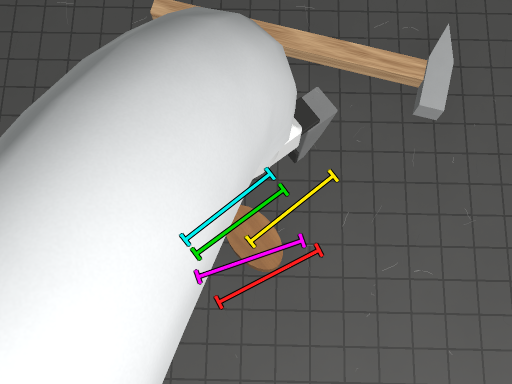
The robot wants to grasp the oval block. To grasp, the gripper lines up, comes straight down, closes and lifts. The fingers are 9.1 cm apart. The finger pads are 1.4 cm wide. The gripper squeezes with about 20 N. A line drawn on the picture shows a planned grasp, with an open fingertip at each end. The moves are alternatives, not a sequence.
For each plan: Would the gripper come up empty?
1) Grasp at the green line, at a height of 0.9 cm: No.
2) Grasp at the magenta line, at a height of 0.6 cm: No.
